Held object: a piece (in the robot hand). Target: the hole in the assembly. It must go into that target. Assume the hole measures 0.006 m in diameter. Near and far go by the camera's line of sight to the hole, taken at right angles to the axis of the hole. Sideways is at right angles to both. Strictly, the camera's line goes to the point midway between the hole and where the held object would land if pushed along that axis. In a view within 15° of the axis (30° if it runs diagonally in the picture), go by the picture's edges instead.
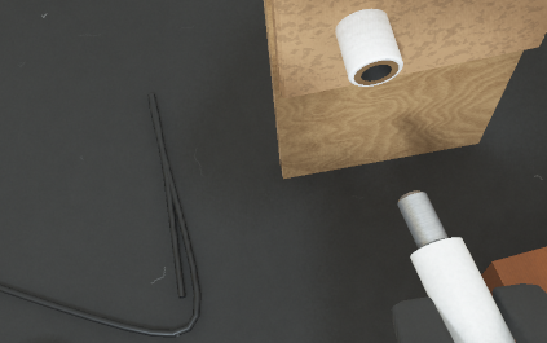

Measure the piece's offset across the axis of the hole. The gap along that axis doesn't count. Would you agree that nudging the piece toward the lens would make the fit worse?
No
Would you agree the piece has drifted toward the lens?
No
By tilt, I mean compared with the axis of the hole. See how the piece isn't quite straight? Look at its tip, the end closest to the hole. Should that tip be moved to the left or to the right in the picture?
Right
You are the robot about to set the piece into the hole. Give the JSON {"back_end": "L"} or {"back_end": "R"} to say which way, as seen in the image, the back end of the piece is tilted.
{"back_end": "R"}
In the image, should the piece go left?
No
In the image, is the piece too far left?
Yes
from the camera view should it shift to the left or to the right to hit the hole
to the right
